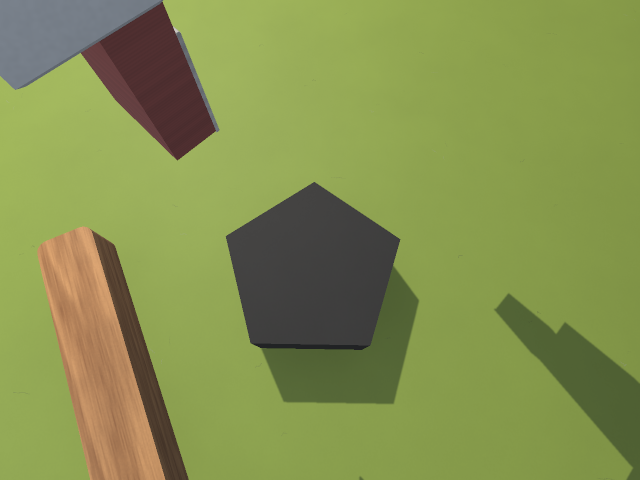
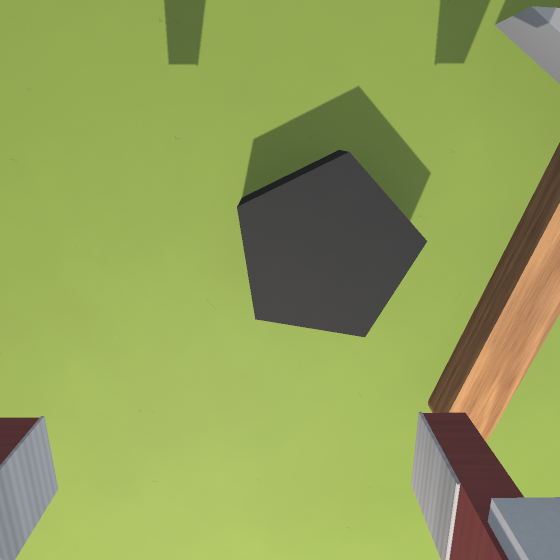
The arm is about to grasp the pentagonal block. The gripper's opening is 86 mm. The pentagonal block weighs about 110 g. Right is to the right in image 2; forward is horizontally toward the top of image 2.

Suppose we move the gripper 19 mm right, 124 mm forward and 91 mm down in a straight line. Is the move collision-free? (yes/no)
yes
